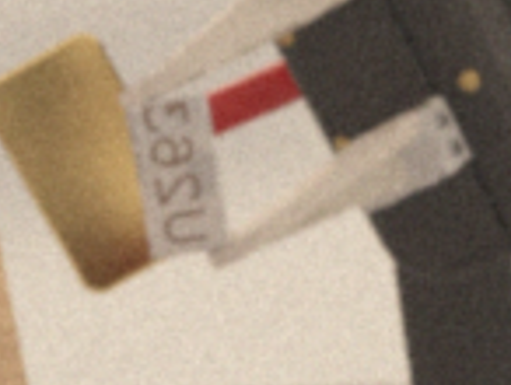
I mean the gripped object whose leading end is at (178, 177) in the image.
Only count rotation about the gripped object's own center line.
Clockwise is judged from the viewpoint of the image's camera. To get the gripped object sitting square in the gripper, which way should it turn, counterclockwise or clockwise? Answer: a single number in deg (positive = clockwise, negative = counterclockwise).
-19
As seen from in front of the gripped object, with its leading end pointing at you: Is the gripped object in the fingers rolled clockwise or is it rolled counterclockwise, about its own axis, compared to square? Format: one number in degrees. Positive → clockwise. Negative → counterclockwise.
19
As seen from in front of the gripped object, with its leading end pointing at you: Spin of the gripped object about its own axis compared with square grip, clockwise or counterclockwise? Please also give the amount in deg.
19° clockwise
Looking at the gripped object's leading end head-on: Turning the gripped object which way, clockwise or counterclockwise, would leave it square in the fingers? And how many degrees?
19° counterclockwise
